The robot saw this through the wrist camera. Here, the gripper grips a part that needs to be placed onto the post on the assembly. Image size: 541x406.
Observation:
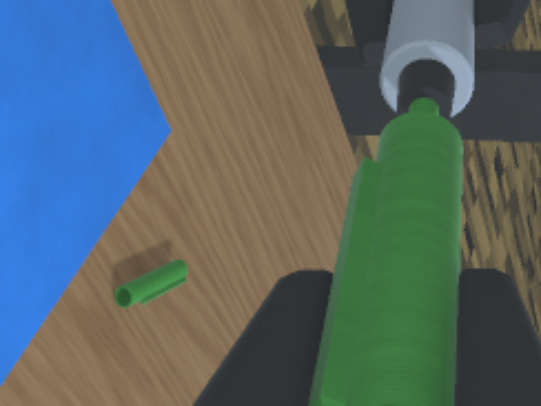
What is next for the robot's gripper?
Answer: It's lined up and straight, so push it straight on.
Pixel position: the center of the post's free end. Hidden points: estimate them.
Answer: (422, 130)
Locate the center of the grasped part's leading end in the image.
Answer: (420, 146)
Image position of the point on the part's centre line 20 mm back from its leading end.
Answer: (411, 241)
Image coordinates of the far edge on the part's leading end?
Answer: (417, 181)
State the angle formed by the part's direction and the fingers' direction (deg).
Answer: 0
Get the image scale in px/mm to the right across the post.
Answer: 7.3
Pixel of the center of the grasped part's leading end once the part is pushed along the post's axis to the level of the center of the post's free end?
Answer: (422, 130)
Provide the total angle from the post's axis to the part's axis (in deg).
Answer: 0
